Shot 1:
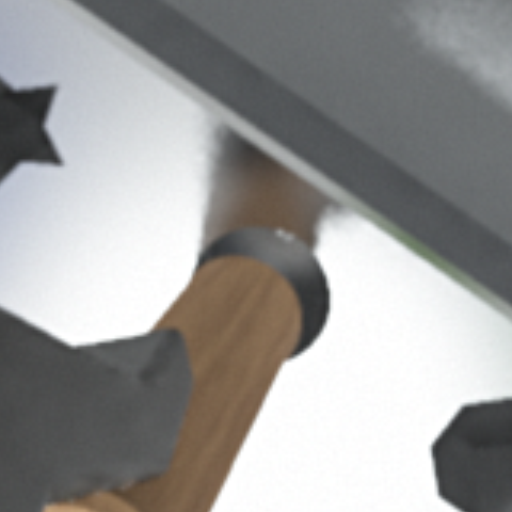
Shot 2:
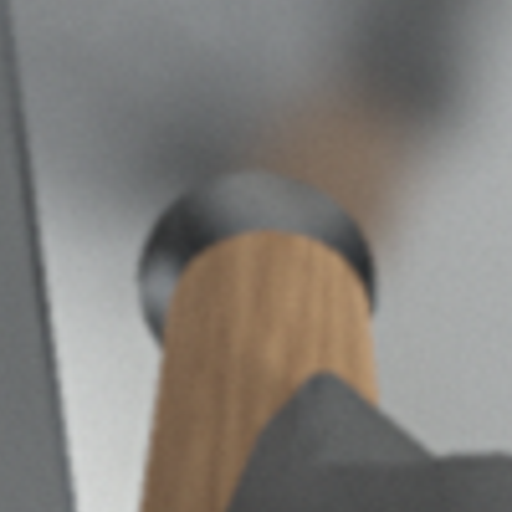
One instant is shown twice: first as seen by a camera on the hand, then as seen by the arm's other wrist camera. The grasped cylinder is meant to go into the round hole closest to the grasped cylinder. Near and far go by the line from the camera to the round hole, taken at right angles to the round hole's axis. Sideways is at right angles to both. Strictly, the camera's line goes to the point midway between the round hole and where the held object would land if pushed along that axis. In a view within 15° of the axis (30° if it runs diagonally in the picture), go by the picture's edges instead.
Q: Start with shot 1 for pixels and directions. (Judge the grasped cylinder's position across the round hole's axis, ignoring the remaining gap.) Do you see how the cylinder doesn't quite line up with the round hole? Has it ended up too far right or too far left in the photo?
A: It's ended up too far left.
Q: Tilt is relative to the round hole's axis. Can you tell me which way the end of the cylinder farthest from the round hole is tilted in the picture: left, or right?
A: Left
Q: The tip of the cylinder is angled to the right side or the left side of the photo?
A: It is angled to the right side.
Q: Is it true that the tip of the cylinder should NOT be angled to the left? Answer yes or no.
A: no
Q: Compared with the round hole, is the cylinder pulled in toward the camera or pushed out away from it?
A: Pushed out
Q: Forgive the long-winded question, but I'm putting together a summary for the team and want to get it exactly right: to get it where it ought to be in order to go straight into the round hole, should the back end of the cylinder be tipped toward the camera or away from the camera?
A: Toward
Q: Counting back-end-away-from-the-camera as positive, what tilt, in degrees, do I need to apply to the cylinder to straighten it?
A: -3 degrees
